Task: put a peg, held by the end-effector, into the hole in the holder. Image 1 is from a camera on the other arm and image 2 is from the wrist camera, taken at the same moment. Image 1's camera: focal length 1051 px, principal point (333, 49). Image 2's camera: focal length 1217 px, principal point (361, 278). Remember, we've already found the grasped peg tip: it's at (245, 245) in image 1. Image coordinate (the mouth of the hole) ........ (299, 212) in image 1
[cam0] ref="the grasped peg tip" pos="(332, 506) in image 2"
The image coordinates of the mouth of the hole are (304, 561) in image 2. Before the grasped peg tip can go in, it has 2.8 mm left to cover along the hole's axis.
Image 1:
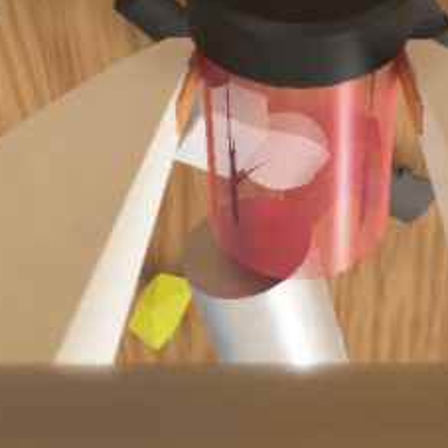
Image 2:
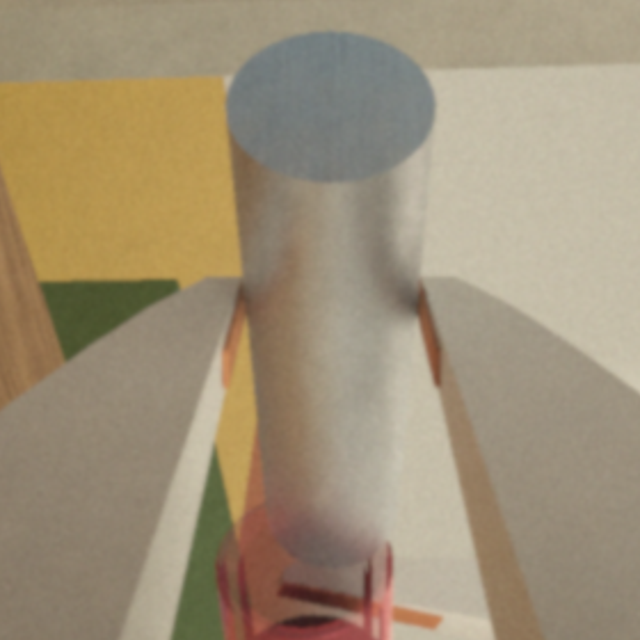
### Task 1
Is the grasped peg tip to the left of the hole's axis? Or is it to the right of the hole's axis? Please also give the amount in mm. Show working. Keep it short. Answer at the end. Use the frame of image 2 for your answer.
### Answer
Tip at (332, 506), hole at (304, 561)
Gap along the axis ≈ 2.8 mm
Pushed straight in, it lands at (332, 517)
Its miss has a component of 30.1 px right
Scale that way ≈ 6.3 px/mm
Offset = 30.1 / 6.3 = 4.8 mm
Answer: right, 4.8 mm
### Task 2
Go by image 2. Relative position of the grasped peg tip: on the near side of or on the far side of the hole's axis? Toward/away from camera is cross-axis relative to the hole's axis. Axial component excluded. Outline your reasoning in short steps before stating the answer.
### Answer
Image 2: tip at (332, 506), hole at (304, 561)
Image 1: tip at (245, 245), hole at (299, 212)
Let g be the gap along the axis, d the offset away from image 2's camera, and s the offset to the right in image 2
s ≈ 4.8 mm
In image 2 it looks 8.2 mm out along the axis: 0.58 g + 0.82 d - 0.02 s = 8.2
In image 1 it looks 5.1 mm out along the axis: 0.69 g - 0.03 d + 0.72 s = 5.1
Solving: g = 2.7 mm, d = 8.2 mm
Answer: far side
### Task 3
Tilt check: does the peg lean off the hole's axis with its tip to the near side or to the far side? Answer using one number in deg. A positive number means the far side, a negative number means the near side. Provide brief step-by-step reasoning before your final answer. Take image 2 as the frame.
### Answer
If it were straight, the peg would be seen about 38° from end-on
It's seen about 26° from end-on
Its rear end leans 38 - 26 = 12° to the near side, so its tip points to the far side
Answer: +12
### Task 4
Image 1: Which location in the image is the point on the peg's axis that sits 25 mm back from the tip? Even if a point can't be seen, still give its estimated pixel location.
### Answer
(279, 345)
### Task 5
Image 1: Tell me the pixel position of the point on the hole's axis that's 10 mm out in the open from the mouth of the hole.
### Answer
(298, 255)
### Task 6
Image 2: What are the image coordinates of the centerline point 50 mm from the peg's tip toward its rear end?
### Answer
(331, 331)
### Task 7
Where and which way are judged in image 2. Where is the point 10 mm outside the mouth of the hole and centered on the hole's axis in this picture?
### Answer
(302, 522)
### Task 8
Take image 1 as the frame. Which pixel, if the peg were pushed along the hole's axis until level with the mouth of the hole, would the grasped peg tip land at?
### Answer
(245, 233)
